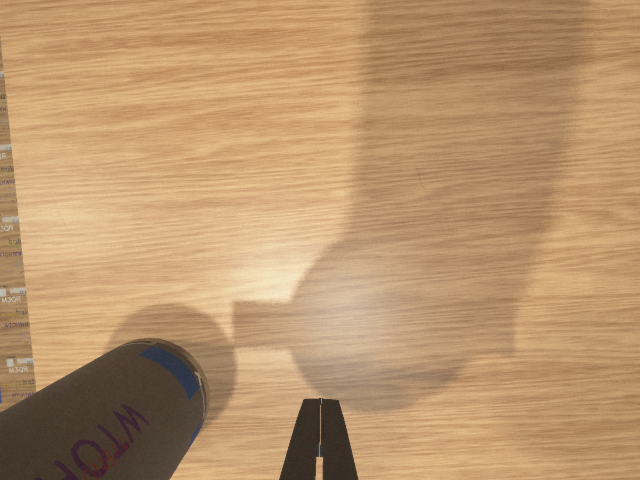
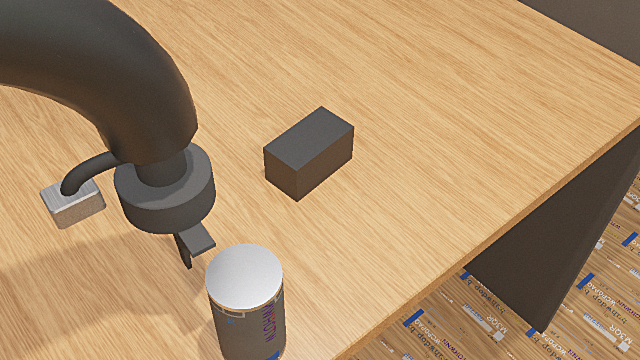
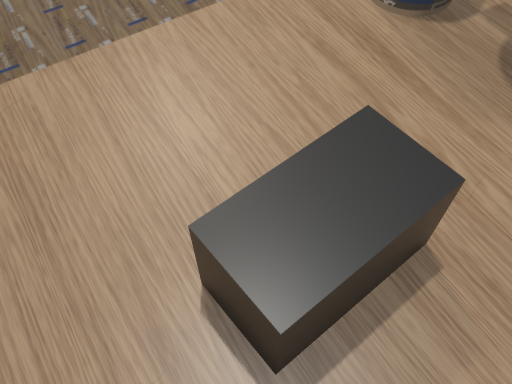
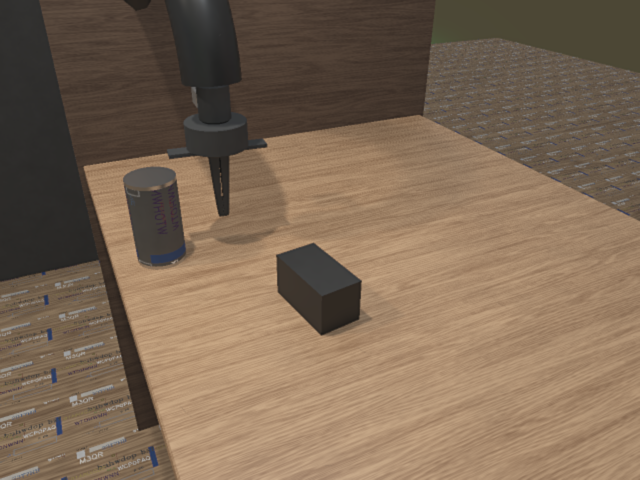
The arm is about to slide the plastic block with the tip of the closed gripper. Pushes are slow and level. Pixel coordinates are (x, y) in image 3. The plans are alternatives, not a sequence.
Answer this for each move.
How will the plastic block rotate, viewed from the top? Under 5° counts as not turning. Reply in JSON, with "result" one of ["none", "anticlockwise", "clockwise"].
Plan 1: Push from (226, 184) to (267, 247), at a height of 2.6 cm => {"result": "anticlockwise"}
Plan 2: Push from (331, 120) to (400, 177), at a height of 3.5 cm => {"result": "clockwise"}
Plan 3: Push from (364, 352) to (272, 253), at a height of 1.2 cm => {"result": "clockwise"}
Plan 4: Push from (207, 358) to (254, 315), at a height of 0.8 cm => {"result": "none"}
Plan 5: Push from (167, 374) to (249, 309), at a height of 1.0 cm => {"result": "none"}
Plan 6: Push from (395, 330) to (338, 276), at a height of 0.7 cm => {"result": "none"}
